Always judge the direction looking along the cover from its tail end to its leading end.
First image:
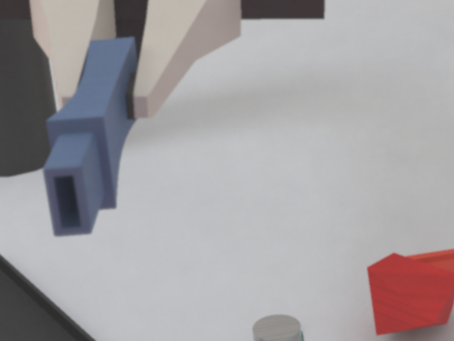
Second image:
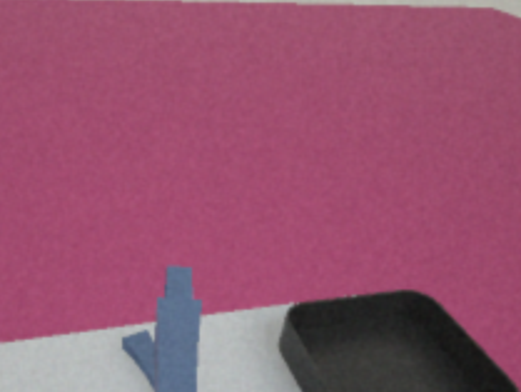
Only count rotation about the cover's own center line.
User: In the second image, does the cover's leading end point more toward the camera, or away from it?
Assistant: Away
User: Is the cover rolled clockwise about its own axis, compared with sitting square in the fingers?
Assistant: Yes
